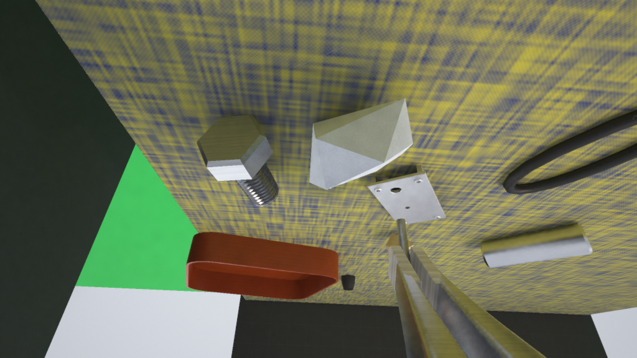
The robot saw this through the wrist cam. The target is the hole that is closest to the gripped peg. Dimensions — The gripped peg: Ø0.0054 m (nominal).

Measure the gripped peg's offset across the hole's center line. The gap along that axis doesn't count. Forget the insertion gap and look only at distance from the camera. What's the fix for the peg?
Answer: Move it away from the camera.
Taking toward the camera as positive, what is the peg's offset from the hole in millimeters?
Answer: 3.1 mm
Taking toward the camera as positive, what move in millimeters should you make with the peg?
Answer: -3.1 mm
